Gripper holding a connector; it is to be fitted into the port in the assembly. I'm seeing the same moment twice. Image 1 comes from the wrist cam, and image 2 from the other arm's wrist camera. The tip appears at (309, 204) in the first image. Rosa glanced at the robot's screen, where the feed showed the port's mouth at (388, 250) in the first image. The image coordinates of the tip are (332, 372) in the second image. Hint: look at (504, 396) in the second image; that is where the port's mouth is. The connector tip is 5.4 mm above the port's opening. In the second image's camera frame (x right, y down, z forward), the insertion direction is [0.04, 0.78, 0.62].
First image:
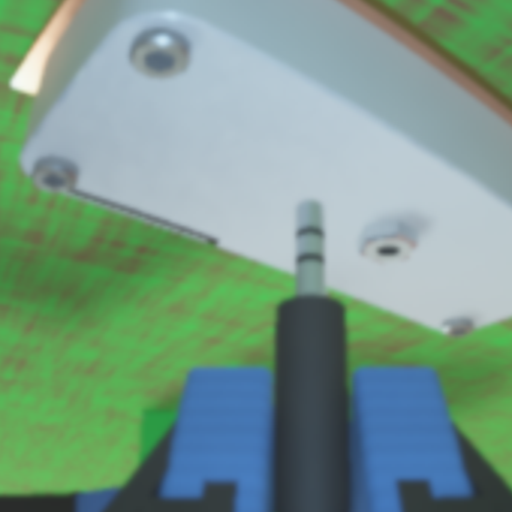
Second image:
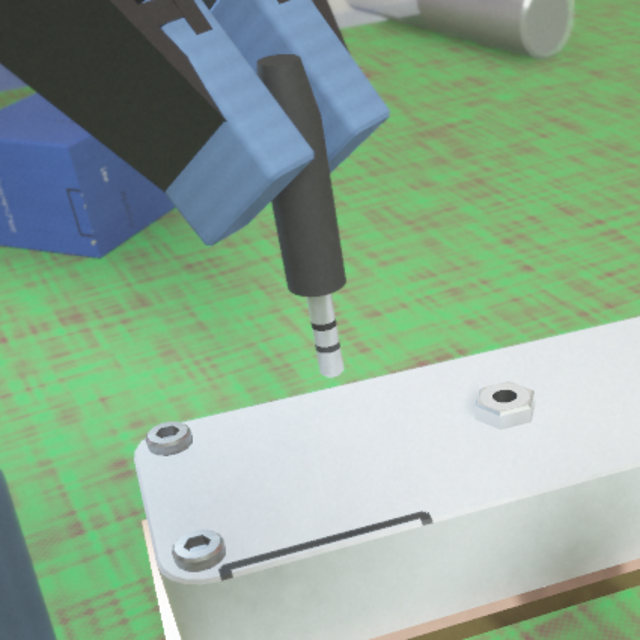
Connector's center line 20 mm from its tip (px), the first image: (311, 359)
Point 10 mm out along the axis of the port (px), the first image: (391, 310)
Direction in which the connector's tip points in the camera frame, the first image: [0.00, -0.96, 0.28]
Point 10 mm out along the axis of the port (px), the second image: (502, 336)
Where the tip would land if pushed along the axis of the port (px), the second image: (337, 404)
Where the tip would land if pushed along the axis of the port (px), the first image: (309, 168)
